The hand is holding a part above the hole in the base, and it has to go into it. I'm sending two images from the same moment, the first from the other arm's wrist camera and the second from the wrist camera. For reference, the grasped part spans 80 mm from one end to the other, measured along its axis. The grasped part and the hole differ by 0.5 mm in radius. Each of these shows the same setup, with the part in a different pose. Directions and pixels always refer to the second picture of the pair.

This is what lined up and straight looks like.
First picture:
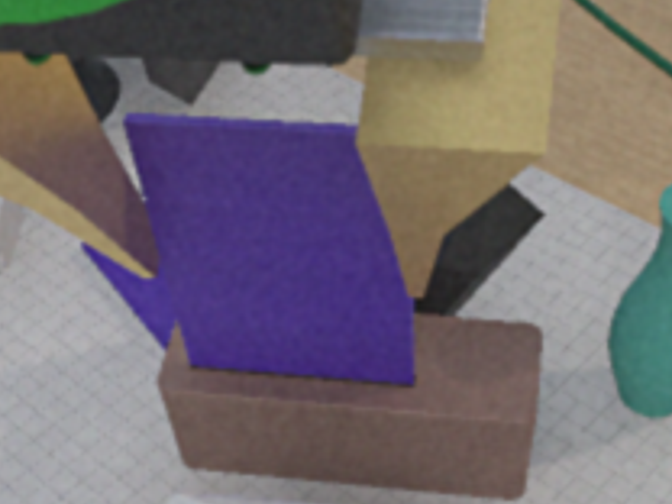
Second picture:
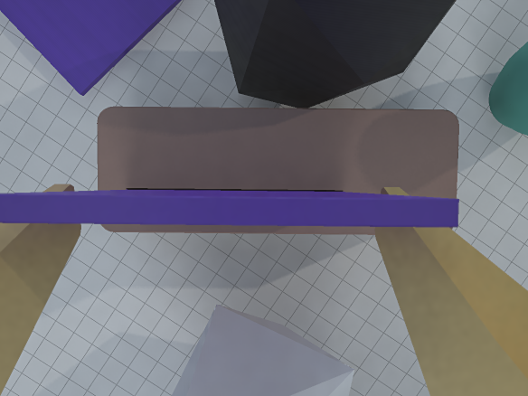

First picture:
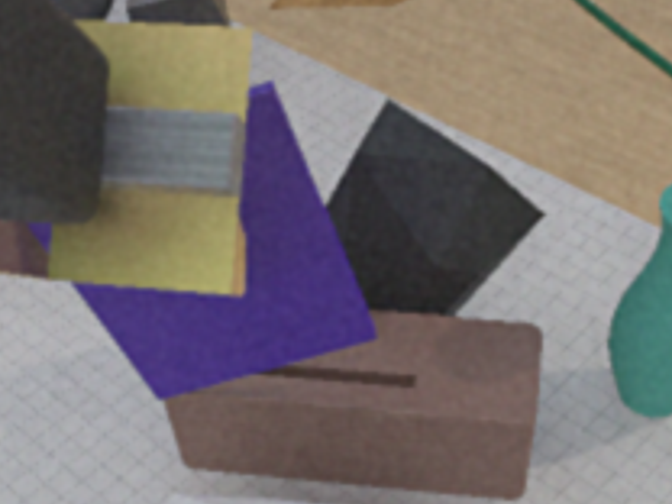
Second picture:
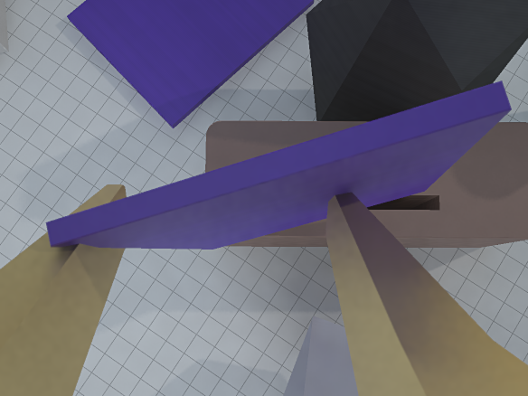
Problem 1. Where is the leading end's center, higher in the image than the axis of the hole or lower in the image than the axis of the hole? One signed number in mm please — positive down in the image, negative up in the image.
5
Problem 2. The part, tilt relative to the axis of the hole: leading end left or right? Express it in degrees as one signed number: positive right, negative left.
13
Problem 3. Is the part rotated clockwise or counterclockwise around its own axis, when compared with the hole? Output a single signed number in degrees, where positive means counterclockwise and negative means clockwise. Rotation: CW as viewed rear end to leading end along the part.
15
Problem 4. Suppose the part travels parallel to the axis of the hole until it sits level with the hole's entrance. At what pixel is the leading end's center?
(309, 219)

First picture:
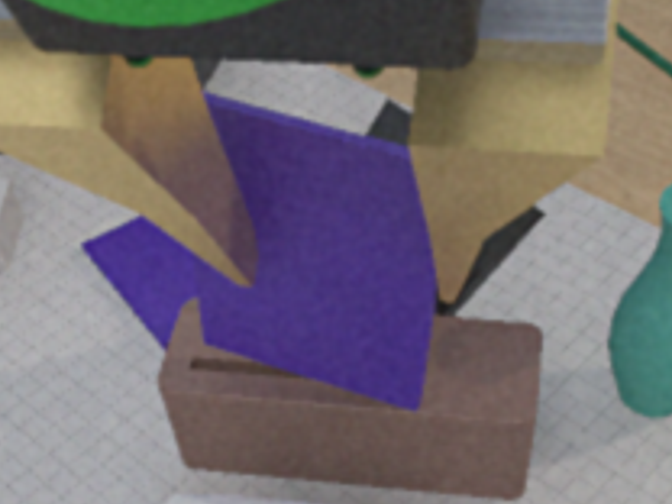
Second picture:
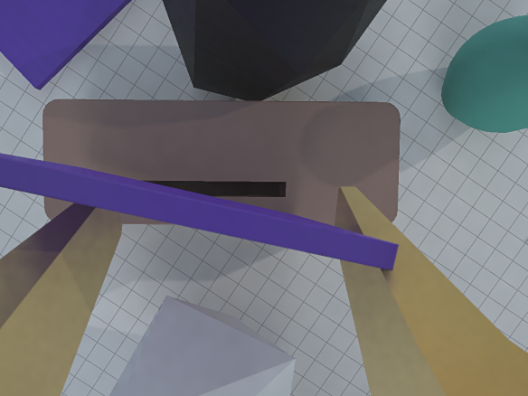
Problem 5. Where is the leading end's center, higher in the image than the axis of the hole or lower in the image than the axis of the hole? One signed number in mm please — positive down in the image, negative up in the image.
3
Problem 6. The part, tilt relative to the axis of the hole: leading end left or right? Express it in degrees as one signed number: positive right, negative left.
-5
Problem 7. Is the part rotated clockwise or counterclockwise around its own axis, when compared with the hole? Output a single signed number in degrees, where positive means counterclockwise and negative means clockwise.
-12
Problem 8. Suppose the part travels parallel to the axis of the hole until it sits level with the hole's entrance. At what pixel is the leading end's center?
(190, 197)

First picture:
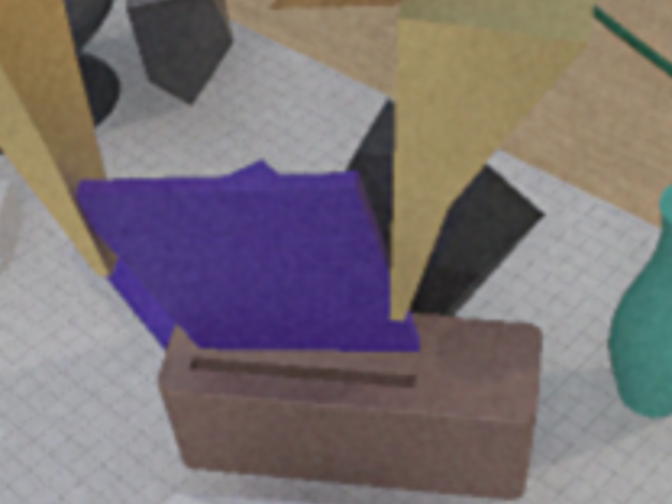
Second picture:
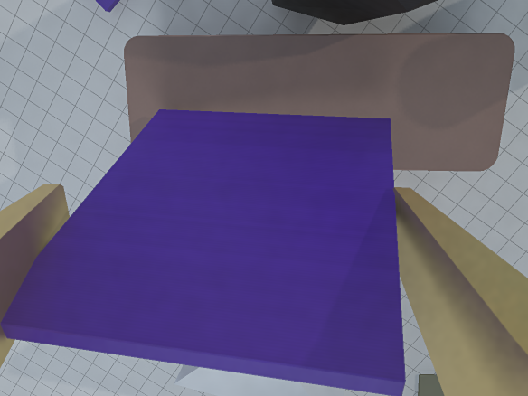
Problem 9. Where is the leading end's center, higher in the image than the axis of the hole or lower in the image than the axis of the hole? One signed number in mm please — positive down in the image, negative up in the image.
-4
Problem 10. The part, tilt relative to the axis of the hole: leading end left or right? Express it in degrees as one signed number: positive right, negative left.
7
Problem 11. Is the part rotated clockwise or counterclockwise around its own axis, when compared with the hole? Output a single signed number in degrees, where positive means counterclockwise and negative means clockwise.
0
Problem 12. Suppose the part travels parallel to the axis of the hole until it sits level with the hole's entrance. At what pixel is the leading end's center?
(270, 116)
